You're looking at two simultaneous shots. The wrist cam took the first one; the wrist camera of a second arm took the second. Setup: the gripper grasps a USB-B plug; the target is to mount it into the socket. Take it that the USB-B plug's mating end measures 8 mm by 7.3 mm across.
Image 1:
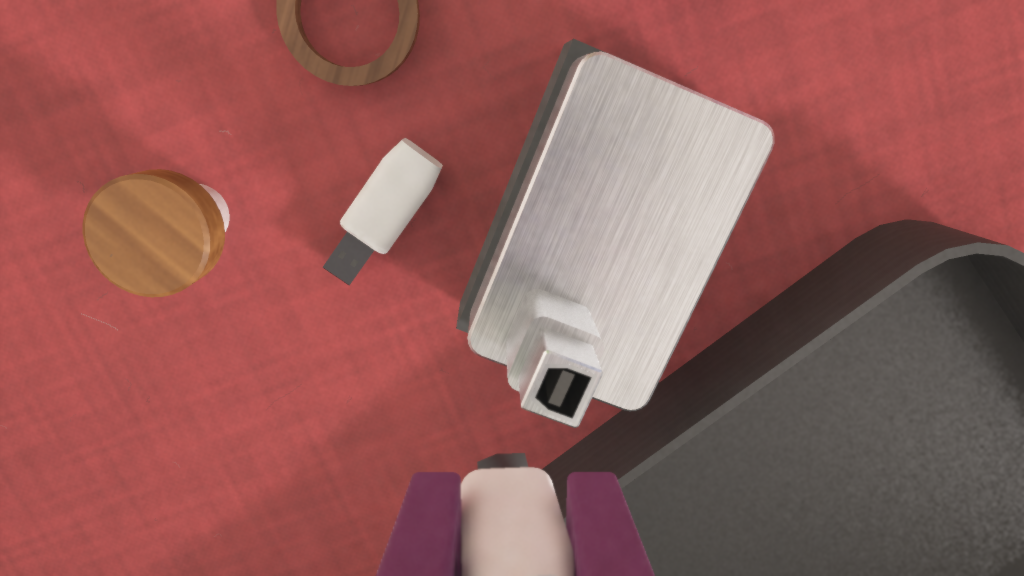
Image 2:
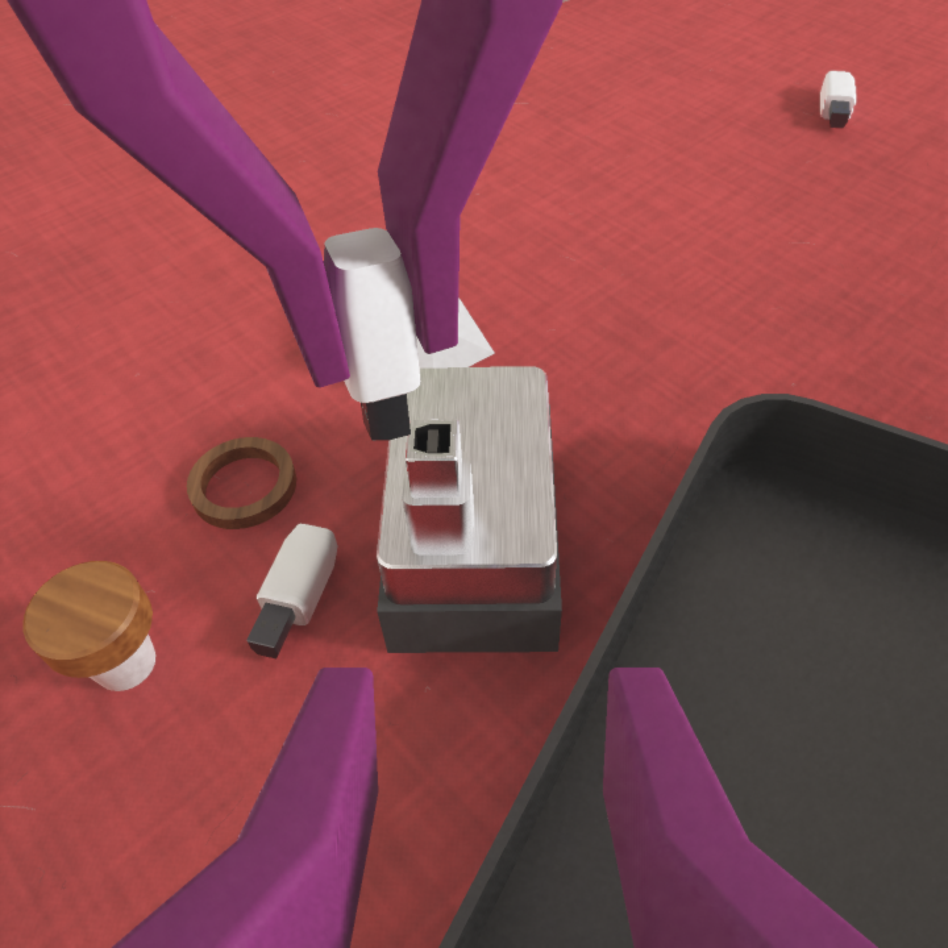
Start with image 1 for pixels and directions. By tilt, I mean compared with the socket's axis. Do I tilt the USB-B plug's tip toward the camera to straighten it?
Yes.
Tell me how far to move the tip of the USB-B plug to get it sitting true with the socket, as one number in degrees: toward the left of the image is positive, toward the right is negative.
-4°
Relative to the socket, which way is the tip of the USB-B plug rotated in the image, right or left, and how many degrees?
Left, 4 degrees
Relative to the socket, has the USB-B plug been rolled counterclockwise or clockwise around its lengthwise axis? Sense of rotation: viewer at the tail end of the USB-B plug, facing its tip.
counterclockwise
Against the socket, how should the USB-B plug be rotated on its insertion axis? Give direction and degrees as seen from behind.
Clockwise 22°
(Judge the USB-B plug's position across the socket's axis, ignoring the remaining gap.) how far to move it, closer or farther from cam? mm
closer, 6.3 mm
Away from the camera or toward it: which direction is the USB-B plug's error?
Away from the camera.
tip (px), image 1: (501, 477)
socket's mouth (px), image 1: (561, 390)
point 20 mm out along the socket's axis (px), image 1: (574, 444)
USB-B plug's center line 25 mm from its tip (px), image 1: (513, 563)
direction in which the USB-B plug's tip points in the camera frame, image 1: [-0.07, -0.17, 0.98]
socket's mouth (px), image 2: (432, 438)
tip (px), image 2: (386, 427)
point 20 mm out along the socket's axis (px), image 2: (424, 370)
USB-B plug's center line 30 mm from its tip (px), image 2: (367, 289)
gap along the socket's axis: 15.8 mm
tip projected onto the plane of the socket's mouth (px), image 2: (395, 479)
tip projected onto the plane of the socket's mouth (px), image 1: (500, 431)
